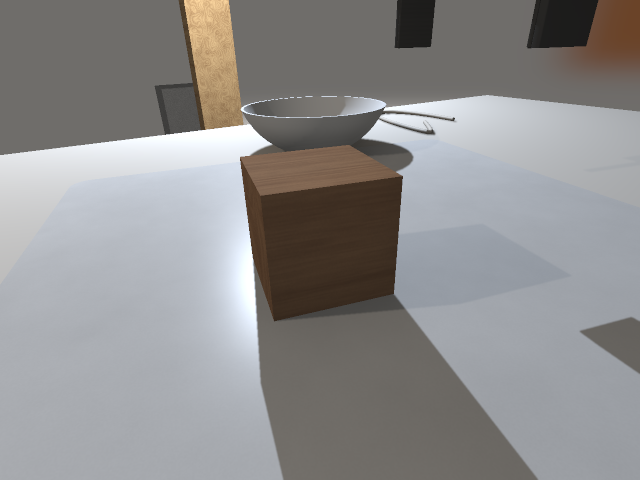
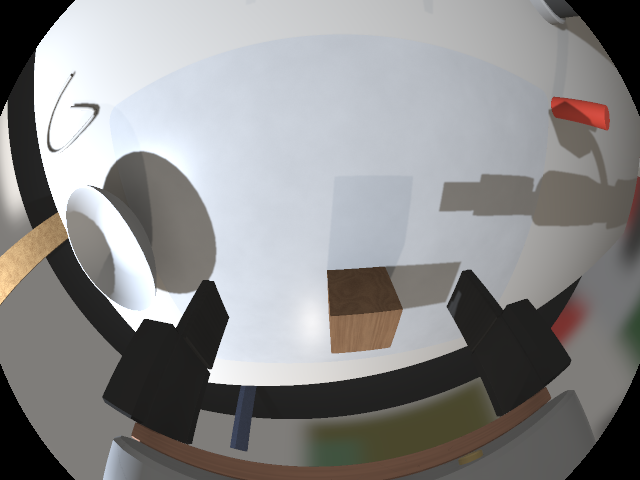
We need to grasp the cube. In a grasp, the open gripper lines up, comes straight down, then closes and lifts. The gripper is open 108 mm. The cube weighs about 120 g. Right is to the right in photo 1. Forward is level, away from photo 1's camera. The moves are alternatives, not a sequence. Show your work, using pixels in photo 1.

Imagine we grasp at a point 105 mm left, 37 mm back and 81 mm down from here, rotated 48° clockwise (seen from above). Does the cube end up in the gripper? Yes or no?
Open fingertips: (194, 269) and (323, 191)
Their height above the table: 24 mm
Way in: clear.
The fingers overlap it by 36 mm from their tips.
They meet a corner or a slope.
That's too steep for friction to hold.
Answer: No

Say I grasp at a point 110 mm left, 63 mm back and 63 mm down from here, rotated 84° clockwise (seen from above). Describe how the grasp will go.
Open fingertips: (120, 235) and (356, 193)
Their height above the table: 41 mm
Way in: a finger hits the cube at (371, 163).
Answer: A finger hits the cube on the way in.

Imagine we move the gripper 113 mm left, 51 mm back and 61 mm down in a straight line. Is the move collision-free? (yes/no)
Path of the gripper's tip: (466, 47) to (249, 197)
Height above the table: 105 mm to 44 mm
Nothing is in the way.
Answer: yes

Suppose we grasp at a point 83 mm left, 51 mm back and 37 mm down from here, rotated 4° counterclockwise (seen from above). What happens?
Open fingertips: (278, 125) and (361, 180)
Their height above the table: 68 mm
Way in: clear.
Between the pads: nothing. They close 9 mm short of it.
Answer: The fingers miss it, and close on air.

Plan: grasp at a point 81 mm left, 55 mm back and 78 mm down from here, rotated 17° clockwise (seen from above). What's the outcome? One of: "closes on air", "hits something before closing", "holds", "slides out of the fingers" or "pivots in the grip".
Open fingertips: (313, 297) and (317, 193)
Their height above the table: 26 mm
Way in: clear.
The fingers overlap it by 33 mm from their tips.
Width at the pads: 68 mm
Once gripped, the pads press on it about 15° from head-on.
Weight: about 120 g
Center of mass: (315, 224), 1 mm horizontally from the middle of where it's gripped
The pads can hold that.
Answer: holds

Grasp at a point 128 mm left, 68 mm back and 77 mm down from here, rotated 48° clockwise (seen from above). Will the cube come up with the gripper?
Open fingertips: (100, 307) and (283, 204)
Their height above the table: 28 mm
Way in: a finger hits the cube at (298, 151).
Answer: No.

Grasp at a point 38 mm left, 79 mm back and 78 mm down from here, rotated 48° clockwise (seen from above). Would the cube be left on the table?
Open fingertips: (360, 323) and (449, 209)
Their height above the table: 27 mm
Way in: clear.
The fingers overlap it by 32 mm from their tips.
They only catch its edge, so the first finger pushes it aside.
Answer: Yes

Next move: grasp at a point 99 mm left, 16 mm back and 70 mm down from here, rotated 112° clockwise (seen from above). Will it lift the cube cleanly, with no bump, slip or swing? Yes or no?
Open fingertips: (194, 189) and (380, 190)
Their height above the table: 35 mm
Way in: clear.
The fingers overlap it by 24 mm from their tips.
They meet a corner or a slope.
That's too steep for friction to hold.
Answer: No
